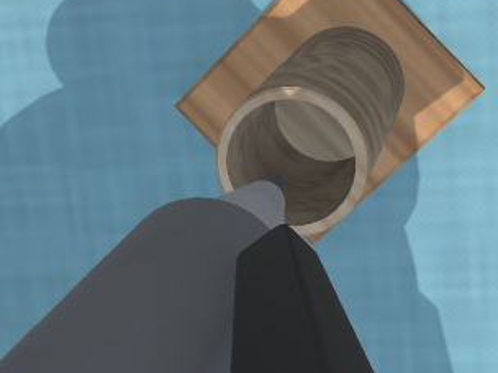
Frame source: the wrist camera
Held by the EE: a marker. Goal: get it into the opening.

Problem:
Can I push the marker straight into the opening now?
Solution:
Yes. It's lined up and straight, so push it straight in.
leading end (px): (278, 180)
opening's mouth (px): (290, 163)
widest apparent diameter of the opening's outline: 131 px
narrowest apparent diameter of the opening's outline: 124 px
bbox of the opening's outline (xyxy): [226, 99, 355, 225]
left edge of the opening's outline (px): (226, 159)
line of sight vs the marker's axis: 17 degrees
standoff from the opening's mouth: 9.1 mm
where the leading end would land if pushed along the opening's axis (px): (290, 163)
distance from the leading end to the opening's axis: 0.0 mm
